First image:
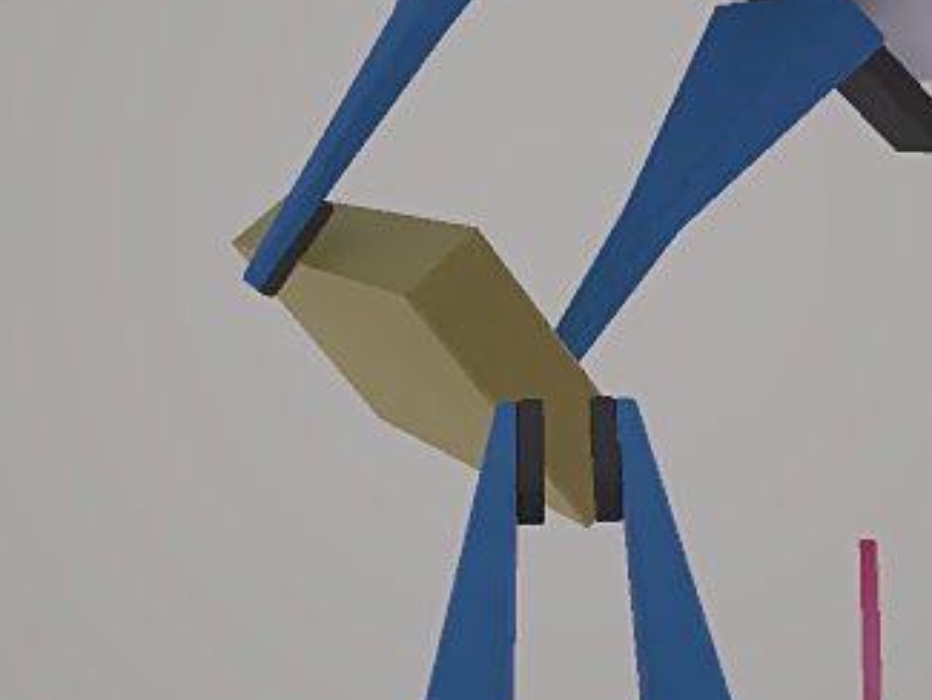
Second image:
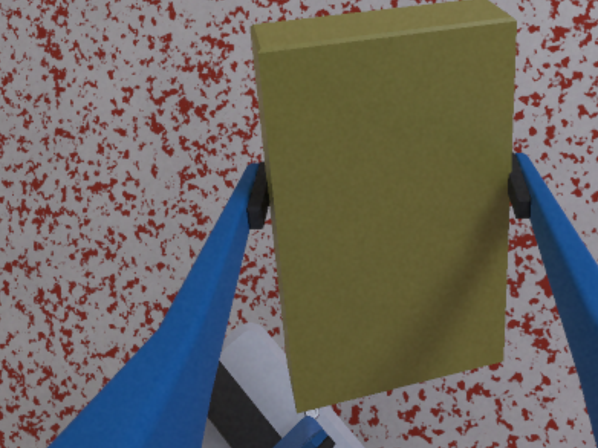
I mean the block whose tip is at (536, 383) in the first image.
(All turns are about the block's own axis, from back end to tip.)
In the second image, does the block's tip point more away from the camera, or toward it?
Away
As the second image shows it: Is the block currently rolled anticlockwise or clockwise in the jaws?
Anticlockwise
